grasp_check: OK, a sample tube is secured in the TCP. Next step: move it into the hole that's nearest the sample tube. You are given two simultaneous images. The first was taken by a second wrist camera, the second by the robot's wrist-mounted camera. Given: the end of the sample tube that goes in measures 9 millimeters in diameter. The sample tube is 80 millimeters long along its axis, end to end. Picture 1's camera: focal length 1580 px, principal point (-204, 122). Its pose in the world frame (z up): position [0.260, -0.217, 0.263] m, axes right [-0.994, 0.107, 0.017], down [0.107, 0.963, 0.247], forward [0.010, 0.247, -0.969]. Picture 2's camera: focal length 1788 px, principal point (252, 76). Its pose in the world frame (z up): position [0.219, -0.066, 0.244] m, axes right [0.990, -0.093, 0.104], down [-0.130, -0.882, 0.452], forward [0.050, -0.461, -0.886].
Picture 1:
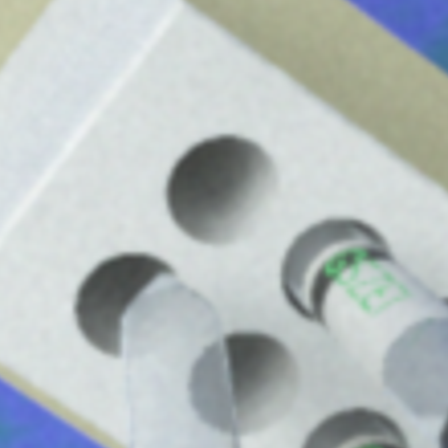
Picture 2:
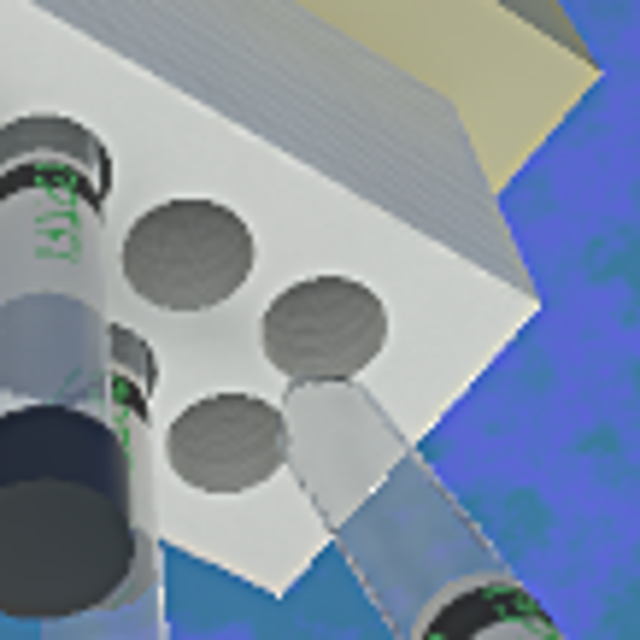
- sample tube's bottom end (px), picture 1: (166, 283)
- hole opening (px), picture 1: (130, 305)
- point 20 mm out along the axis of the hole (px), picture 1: (182, 389)
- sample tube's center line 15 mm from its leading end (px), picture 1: (176, 373)
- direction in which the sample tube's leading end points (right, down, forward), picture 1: [0.15, -0.43, 0.89]
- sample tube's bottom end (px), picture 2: (298, 385)
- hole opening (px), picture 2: (323, 330)
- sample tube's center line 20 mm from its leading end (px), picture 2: (375, 494)
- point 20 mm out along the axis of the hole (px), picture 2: (360, 480)
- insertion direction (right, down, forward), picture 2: [-0.10, -0.45, 0.89]
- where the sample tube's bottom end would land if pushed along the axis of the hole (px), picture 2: (293, 364)
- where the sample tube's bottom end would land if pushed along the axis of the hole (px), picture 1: (158, 273)

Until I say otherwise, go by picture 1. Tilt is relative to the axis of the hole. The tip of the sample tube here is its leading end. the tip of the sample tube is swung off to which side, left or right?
right

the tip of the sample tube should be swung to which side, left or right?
left

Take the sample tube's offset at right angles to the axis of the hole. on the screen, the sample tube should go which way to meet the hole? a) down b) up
a

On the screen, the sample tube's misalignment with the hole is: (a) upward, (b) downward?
(a) upward

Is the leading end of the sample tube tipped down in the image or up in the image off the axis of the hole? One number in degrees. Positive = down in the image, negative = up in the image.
-11.5

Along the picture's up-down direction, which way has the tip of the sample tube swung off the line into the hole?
Upward

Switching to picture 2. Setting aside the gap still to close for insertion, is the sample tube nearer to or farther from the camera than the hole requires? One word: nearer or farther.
farther

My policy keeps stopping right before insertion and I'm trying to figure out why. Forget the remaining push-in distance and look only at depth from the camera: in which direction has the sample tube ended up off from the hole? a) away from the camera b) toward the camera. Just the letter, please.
a

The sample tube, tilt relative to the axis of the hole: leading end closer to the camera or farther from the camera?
farther

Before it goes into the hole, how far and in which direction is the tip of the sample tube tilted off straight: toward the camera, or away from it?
9.4° away from the camera
